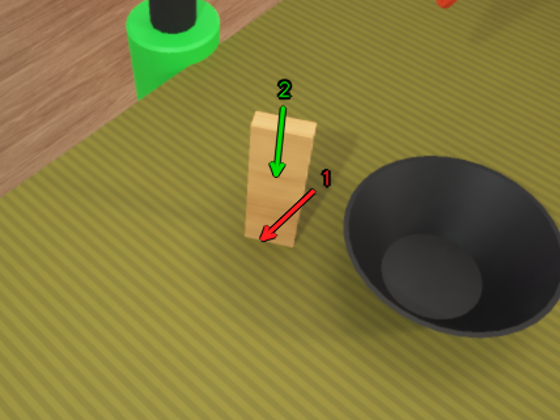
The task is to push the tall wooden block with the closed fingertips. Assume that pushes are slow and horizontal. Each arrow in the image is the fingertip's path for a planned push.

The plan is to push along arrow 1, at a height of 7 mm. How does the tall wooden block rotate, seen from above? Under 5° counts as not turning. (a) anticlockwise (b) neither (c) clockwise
c
